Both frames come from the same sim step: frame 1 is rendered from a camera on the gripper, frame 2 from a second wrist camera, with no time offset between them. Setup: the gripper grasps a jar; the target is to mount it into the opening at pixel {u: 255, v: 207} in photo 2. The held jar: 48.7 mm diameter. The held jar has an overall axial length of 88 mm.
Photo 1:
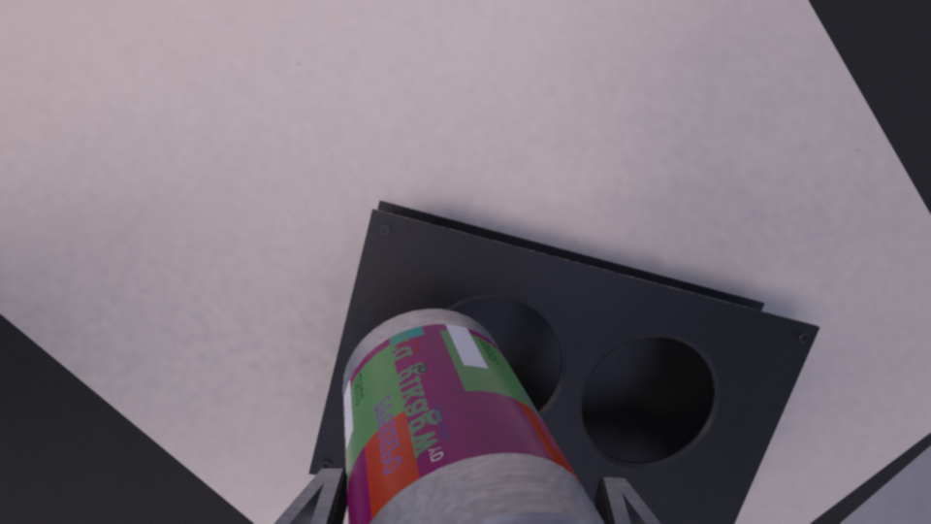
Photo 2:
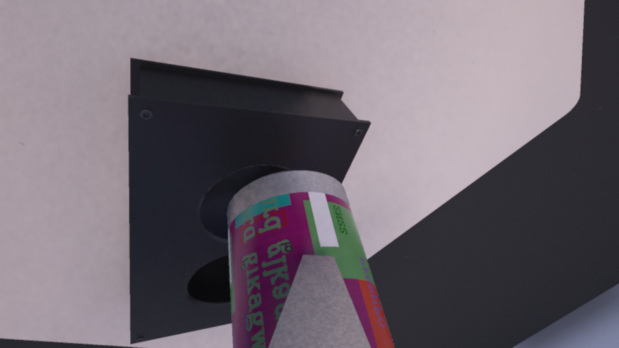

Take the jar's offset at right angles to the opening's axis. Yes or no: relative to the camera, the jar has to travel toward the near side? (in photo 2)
No
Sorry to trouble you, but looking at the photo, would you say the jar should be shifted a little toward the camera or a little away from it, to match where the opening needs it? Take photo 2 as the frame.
away
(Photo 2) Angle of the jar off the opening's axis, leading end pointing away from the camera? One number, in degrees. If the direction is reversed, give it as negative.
-7
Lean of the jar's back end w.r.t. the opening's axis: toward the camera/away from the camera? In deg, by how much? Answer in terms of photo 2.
Away, 7°
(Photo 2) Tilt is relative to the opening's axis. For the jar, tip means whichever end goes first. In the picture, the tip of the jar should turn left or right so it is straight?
left
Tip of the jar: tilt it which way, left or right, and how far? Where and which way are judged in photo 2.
11° to the left
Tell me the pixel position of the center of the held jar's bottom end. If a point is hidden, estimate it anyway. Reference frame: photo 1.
(423, 377)
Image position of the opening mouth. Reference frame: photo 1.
(491, 368)
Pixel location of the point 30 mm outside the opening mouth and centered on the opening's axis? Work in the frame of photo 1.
(505, 410)
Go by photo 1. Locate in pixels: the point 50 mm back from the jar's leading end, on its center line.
(464, 509)
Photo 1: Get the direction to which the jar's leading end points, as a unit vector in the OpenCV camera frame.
[-0.25, -0.36, 0.90]
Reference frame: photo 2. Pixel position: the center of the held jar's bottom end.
(287, 204)
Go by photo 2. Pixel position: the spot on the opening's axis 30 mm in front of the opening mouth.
(271, 256)
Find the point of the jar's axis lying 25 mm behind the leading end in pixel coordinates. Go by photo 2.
(297, 261)
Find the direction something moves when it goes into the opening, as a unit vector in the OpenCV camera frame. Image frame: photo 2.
[-0.35, -0.64, 0.68]
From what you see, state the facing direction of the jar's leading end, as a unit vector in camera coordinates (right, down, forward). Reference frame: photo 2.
[-0.19, -0.78, 0.60]
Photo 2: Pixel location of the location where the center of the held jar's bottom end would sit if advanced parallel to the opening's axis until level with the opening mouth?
(271, 167)
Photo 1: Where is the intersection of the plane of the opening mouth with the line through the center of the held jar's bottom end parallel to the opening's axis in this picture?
(423, 347)
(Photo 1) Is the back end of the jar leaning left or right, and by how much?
Right, 8°
